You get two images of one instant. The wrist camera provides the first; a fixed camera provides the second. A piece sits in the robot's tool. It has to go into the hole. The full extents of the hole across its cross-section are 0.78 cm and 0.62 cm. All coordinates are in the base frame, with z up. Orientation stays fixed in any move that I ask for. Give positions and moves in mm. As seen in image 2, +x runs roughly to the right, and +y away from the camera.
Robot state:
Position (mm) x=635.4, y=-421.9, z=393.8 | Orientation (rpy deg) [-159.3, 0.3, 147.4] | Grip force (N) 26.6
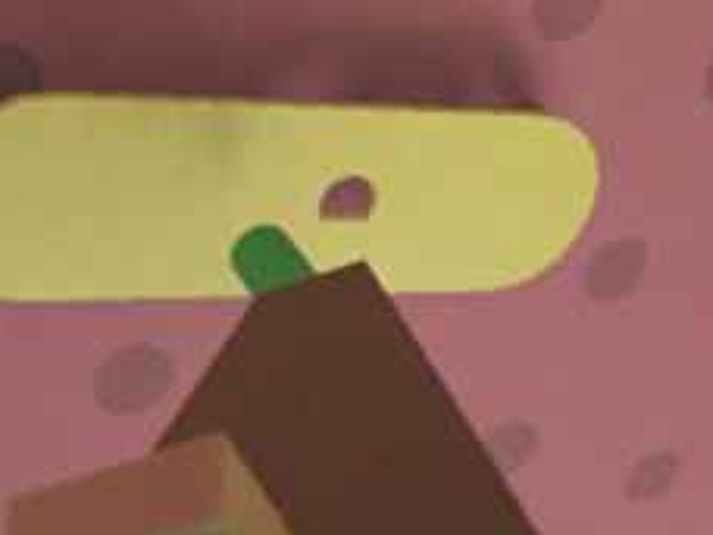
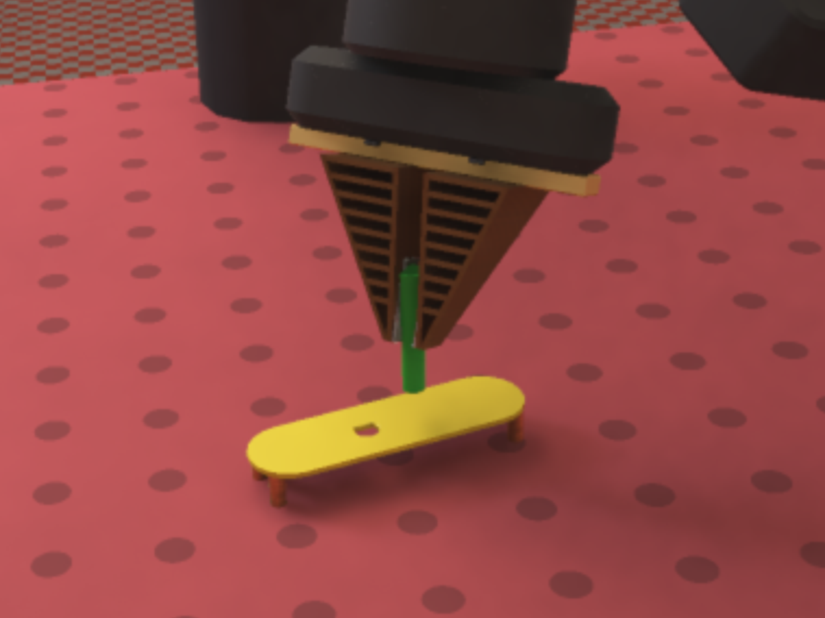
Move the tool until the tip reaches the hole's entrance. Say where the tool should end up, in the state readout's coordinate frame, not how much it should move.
x=620.2, y=-428.3, z=384.1
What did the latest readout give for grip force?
26.6 N
